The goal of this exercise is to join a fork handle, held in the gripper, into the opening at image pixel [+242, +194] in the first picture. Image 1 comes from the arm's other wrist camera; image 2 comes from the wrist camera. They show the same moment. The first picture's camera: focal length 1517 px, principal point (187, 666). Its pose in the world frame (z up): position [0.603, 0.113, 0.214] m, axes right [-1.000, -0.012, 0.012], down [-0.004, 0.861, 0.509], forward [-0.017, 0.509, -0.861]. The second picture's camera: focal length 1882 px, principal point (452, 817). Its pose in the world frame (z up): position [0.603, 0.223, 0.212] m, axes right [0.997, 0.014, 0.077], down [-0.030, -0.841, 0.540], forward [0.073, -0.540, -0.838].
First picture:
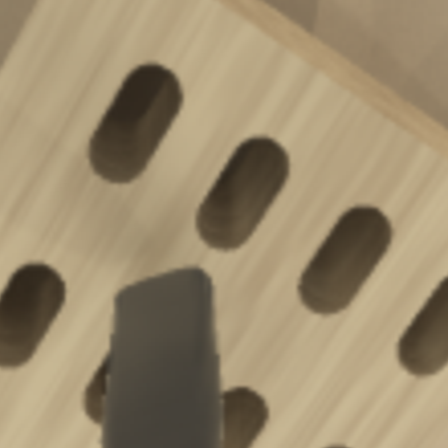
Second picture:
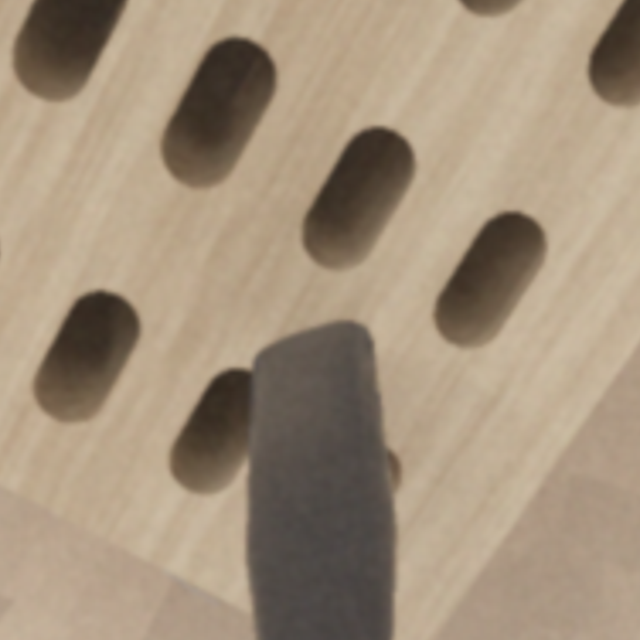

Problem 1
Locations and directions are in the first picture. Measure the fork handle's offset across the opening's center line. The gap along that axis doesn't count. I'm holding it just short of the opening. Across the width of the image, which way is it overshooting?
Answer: To the left.
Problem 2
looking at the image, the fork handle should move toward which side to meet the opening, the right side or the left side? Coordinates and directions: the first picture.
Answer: the right side
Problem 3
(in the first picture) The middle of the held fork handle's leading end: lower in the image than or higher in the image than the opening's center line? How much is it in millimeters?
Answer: Lower, 9.7 mm
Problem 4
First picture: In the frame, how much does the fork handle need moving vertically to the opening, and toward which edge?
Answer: 9.7 mm, toward the top edge
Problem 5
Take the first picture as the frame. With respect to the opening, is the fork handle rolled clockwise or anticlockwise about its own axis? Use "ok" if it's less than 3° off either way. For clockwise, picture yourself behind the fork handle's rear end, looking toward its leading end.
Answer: Clockwise
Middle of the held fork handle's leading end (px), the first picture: (163, 285)
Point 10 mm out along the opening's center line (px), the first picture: (246, 216)
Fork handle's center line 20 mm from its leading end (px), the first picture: (163, 340)
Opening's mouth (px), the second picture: (221, 432)
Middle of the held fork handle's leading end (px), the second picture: (312, 342)
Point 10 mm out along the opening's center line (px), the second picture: (218, 472)
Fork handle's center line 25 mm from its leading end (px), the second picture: (316, 441)
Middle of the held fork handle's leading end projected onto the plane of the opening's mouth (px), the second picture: (311, 332)
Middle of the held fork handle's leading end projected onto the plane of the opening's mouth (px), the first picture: (163, 278)
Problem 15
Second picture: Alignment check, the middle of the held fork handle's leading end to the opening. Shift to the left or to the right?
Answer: Left
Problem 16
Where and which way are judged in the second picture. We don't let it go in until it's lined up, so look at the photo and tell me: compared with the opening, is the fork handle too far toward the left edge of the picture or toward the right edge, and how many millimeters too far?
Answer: Toward the right edge, 8.5 mm
